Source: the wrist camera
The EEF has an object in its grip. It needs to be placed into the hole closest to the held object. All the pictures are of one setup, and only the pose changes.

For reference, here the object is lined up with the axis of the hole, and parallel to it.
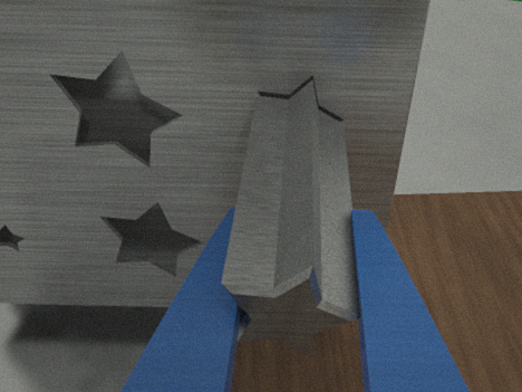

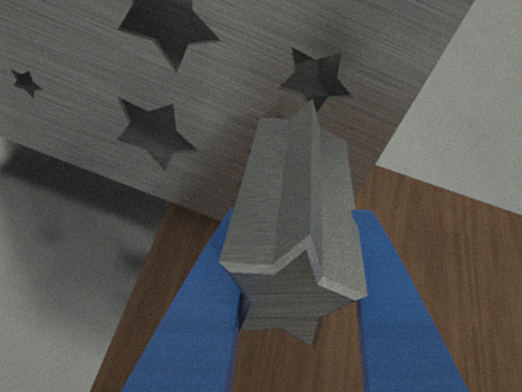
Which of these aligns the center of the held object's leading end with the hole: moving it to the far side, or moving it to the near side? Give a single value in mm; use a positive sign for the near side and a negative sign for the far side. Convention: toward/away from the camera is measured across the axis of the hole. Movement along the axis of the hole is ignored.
1.8
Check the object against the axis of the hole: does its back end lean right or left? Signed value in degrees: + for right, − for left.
6

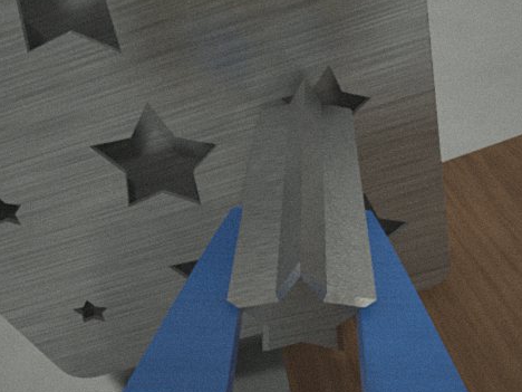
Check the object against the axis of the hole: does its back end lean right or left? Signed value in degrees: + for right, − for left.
-7

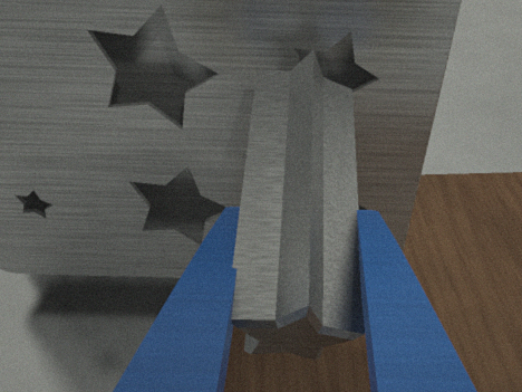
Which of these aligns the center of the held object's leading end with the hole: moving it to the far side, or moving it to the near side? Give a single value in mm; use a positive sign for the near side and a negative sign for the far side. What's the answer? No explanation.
-1.5
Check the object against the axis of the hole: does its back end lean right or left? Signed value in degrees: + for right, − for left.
-1

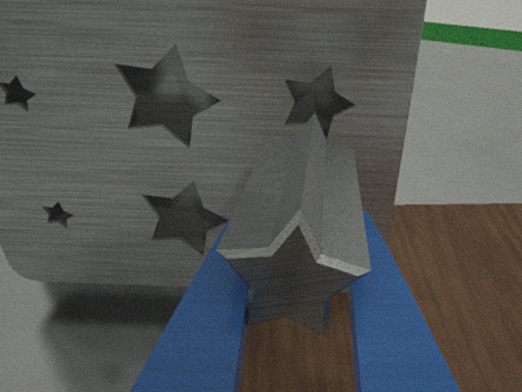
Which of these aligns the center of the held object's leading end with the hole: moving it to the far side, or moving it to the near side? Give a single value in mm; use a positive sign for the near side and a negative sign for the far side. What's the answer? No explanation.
4.7
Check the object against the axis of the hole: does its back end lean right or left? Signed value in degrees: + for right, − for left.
-2

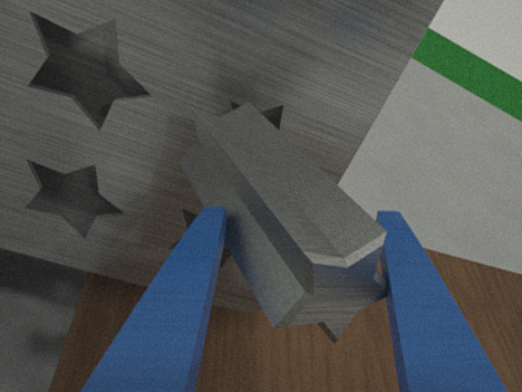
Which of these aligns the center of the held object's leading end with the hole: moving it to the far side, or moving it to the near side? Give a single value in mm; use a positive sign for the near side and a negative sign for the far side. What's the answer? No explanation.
-3.2
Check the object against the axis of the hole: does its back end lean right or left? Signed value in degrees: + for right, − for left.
23

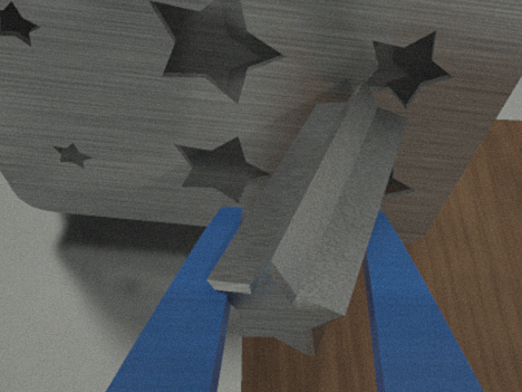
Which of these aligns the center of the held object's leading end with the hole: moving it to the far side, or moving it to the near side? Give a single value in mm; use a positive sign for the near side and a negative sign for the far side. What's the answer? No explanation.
6.6
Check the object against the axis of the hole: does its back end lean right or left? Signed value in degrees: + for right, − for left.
-13

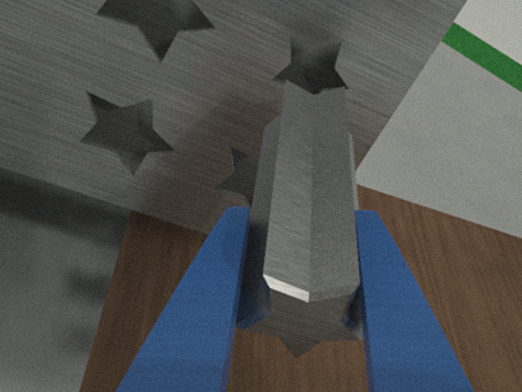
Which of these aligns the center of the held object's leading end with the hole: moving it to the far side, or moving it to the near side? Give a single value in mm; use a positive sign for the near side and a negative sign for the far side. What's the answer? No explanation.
0.0
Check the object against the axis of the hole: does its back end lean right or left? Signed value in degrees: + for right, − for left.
0
